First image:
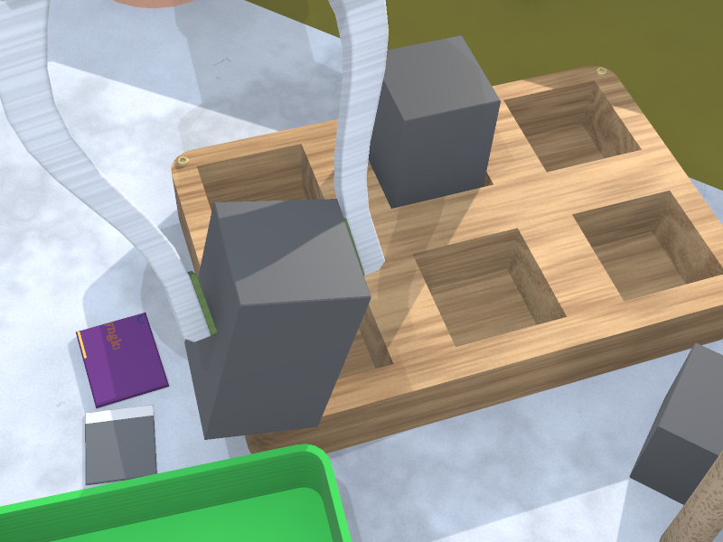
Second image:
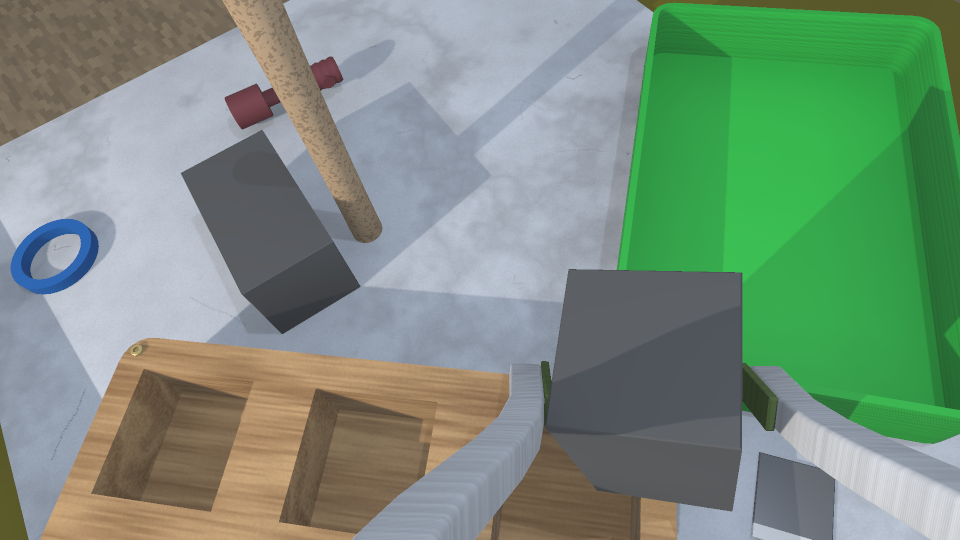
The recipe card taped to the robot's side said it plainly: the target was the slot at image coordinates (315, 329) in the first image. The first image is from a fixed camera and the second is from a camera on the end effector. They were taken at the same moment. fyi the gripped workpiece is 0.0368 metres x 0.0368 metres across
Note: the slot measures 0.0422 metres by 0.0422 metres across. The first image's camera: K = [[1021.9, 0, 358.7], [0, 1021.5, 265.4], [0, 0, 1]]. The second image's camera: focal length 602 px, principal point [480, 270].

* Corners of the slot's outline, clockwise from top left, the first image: [239, 296], [353, 268], [393, 364], [272, 396]
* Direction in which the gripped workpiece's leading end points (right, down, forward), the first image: [-0.25, 0.64, 0.73]
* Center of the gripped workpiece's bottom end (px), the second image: [665, 436]
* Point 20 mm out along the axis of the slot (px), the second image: [569, 474]
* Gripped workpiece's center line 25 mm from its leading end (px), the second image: [659, 411]
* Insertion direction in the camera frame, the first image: [-0.04, 0.61, 0.80]
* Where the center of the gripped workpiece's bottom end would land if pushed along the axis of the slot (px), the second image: [663, 440]
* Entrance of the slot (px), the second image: [568, 487]
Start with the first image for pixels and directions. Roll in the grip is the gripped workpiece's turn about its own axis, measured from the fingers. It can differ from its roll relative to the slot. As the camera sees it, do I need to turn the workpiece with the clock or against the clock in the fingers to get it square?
against
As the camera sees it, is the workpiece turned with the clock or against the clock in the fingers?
with
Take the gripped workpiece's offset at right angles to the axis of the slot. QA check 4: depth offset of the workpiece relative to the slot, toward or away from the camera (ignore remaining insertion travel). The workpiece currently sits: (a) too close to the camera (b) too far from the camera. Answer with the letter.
a
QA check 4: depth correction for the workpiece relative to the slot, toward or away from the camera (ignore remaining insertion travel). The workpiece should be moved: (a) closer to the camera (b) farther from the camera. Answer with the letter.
b
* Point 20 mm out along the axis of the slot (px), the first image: [315, 295]
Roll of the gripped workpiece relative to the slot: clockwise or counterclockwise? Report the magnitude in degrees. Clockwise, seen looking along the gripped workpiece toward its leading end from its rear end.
3 degrees clockwise
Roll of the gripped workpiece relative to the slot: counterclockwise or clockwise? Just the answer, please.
Clockwise
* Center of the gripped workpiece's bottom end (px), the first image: [250, 384]
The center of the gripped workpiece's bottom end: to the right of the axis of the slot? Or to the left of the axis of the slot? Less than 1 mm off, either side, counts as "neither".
Left
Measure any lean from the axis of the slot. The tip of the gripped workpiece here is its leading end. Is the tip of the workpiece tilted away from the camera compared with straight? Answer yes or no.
no
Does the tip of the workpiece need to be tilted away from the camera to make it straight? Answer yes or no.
yes
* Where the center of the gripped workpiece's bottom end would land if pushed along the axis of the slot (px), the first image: [250, 392]
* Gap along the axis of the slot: 4.6 mm
